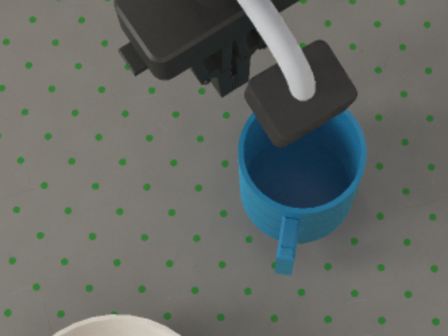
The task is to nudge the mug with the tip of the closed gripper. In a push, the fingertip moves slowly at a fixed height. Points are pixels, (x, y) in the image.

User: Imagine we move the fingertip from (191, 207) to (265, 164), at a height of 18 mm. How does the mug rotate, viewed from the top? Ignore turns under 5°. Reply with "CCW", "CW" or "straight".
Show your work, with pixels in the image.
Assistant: In the image, it goes mostly right.
The center of mass is at (297, 181). Projected to the push's height, it's at (296, 189).
The push's line passes above the center of mass.
Pushing right, above the center of mass, turns it clockwise.
Answer: CW
